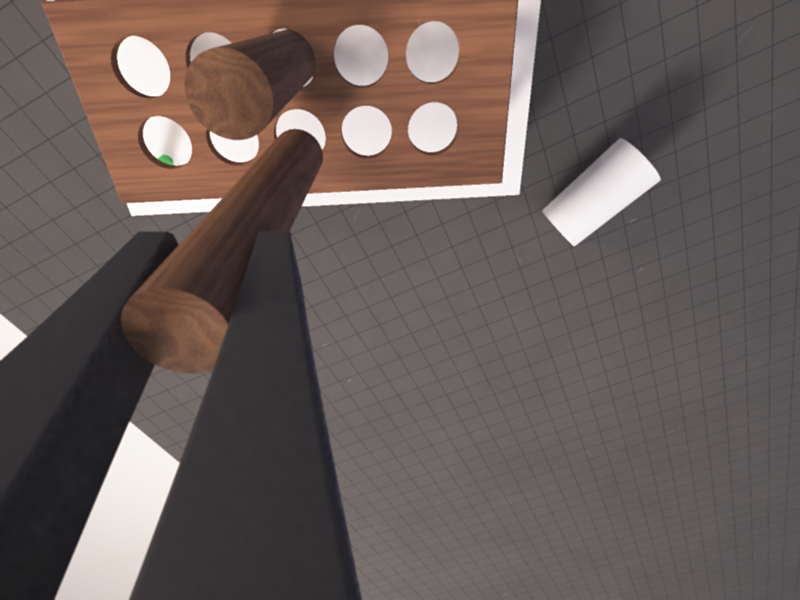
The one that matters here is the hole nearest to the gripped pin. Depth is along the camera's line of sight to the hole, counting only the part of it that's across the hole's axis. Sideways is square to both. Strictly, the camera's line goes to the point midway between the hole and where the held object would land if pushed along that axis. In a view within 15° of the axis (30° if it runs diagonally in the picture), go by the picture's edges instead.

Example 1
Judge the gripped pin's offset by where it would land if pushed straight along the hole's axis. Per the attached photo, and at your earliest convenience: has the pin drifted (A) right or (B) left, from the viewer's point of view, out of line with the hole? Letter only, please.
A
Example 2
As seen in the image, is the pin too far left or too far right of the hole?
Too far right
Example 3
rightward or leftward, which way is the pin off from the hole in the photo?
rightward
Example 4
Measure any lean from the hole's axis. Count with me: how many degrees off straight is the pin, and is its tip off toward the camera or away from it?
2 degrees, toward the camera.
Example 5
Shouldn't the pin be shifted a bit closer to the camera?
Yes
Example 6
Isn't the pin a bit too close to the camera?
No
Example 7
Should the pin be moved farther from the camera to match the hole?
No
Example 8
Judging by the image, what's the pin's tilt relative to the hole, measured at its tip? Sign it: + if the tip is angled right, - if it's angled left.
2°
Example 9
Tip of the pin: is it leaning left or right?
Right.
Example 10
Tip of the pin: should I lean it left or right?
Left.
